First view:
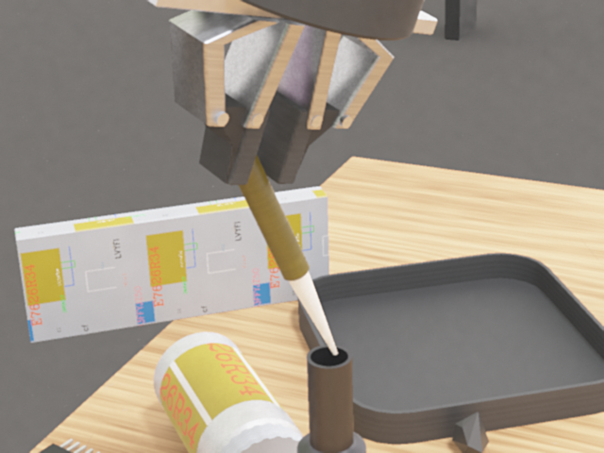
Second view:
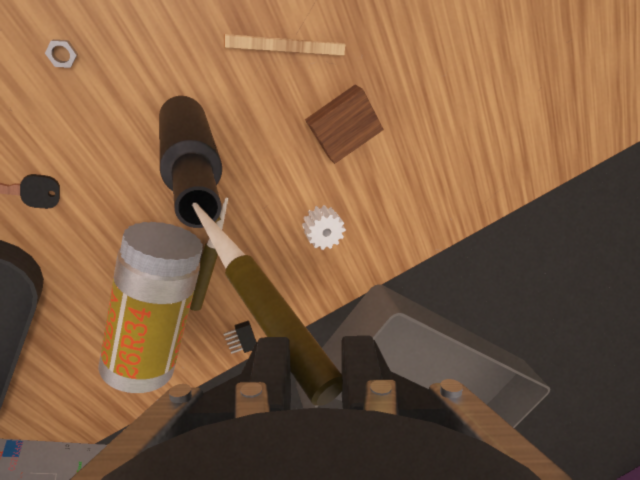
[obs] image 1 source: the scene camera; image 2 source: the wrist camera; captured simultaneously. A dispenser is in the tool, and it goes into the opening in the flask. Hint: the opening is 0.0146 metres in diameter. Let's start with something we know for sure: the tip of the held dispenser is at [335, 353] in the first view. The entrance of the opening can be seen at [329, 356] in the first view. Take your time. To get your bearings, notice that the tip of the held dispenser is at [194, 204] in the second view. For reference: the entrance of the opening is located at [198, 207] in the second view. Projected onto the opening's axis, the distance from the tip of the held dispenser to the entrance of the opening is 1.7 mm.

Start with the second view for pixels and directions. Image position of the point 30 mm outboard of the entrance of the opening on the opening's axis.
[204, 245]
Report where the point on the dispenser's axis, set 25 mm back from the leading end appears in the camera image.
[222, 243]
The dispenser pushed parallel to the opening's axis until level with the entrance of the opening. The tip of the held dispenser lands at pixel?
[194, 202]
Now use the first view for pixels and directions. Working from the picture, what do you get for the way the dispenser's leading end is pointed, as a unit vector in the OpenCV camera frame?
[0.39, 0.82, 0.42]
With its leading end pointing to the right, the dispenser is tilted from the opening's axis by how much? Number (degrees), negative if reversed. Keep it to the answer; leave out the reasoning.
21
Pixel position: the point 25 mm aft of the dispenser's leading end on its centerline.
[310, 301]
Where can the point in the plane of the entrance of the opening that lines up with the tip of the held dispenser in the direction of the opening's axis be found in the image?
[335, 357]
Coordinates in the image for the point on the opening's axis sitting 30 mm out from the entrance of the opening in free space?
[327, 286]
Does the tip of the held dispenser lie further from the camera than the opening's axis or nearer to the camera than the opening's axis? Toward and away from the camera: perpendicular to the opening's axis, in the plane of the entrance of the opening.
Nearer
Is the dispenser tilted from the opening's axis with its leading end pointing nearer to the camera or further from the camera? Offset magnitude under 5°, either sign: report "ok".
ok
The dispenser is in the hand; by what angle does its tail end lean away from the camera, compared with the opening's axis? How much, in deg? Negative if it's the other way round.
-3
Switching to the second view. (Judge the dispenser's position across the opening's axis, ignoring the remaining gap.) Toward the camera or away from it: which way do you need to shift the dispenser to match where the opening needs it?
Away
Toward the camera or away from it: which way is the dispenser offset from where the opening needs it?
Toward
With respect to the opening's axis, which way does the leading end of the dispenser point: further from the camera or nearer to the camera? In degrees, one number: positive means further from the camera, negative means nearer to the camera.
-13
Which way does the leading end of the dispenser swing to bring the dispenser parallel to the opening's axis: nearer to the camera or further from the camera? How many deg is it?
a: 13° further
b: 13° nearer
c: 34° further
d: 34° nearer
a
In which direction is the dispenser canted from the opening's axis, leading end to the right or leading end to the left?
Left
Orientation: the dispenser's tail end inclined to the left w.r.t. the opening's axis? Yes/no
No
